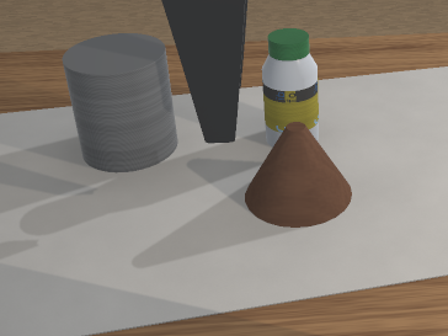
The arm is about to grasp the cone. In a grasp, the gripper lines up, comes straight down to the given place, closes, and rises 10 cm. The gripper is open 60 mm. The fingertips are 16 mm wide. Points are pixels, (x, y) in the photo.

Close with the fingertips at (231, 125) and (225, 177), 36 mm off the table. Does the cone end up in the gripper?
No.
